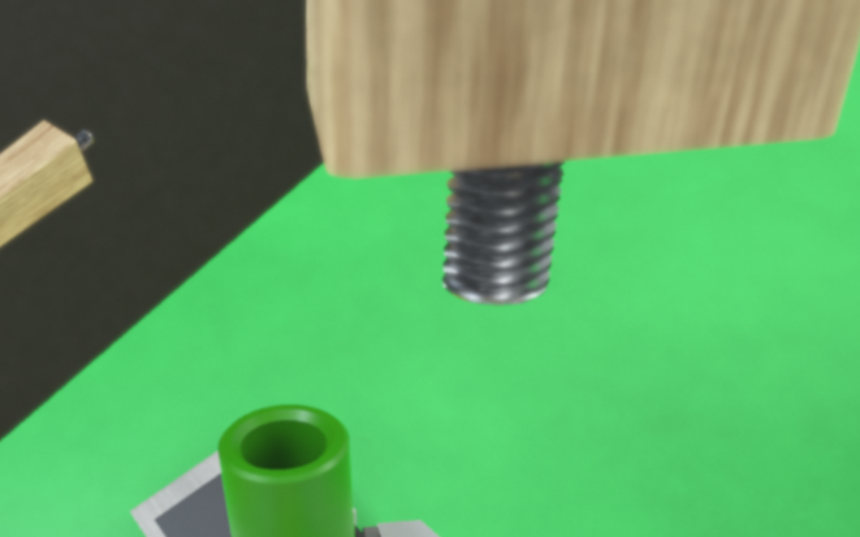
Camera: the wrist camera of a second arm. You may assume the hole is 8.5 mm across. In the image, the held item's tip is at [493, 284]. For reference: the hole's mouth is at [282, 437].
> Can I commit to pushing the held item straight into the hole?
No. Shift the held item 18.2 mm left and 3.1 mm away from the camera. Then slide it straight in.
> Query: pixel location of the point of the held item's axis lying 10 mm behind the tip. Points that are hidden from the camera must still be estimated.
[506, 154]
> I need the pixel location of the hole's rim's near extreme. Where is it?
[278, 464]
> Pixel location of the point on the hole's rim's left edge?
[239, 438]
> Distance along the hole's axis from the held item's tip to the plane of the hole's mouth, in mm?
16.4 mm
